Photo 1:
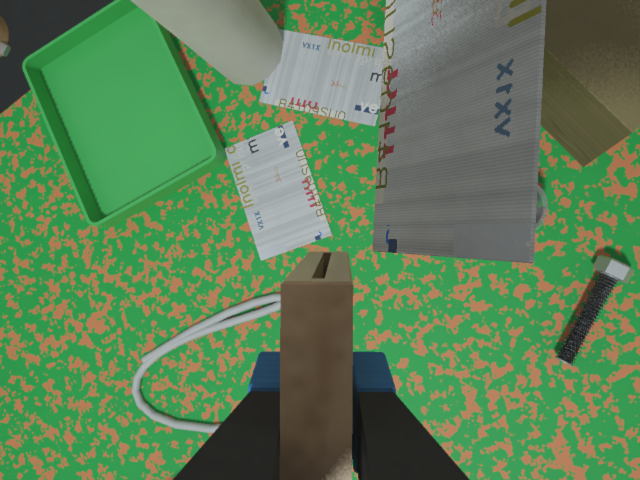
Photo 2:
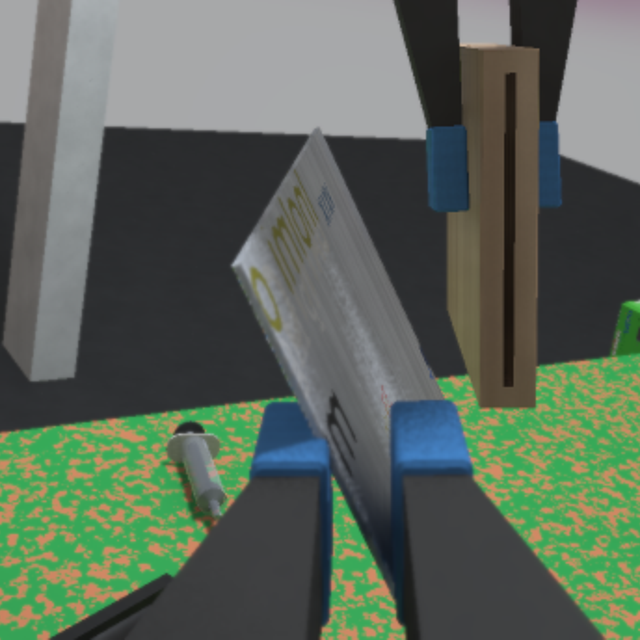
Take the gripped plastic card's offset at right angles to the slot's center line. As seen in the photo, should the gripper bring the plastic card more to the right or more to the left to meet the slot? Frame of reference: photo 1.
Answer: It should bring it more to the left.
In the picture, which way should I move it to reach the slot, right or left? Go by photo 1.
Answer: left
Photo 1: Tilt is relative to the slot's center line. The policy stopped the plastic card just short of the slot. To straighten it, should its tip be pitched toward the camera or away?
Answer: Its tip should be pitched away from the camera.
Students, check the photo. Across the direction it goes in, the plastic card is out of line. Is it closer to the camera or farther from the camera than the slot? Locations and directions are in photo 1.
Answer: Farther
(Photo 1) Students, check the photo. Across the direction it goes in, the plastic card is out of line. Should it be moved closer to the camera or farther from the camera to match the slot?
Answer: Closer
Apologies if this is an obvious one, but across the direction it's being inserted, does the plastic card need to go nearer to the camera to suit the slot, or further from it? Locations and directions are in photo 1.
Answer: nearer
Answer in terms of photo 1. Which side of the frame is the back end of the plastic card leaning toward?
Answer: Right
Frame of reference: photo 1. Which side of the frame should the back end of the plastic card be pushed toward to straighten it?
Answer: Left
